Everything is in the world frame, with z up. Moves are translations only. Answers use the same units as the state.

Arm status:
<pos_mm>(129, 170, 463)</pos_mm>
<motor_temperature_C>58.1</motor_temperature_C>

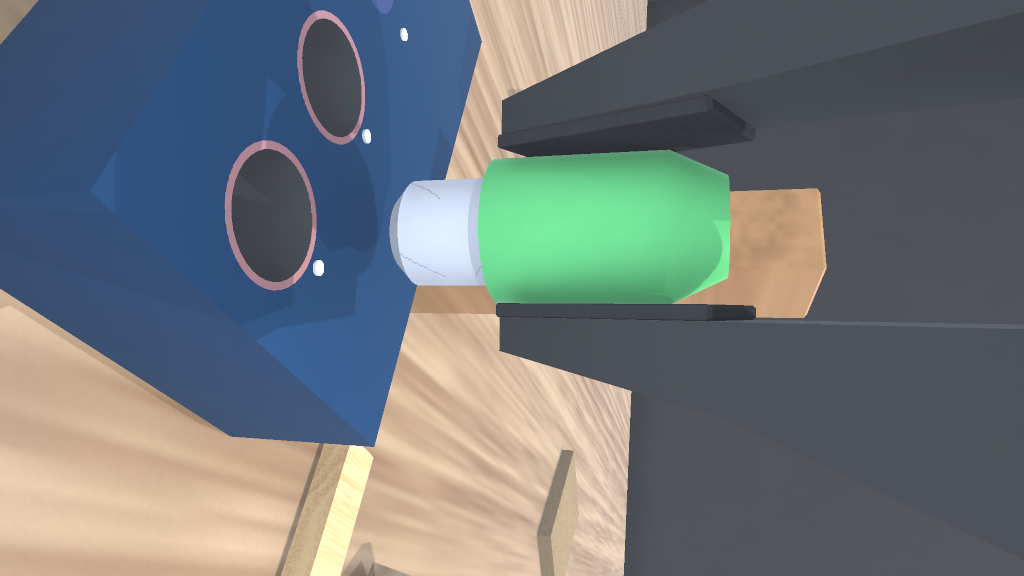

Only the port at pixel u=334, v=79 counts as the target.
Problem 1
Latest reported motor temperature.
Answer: 58.1 C
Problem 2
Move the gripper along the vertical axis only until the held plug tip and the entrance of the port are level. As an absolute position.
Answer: (129, 170, 456)
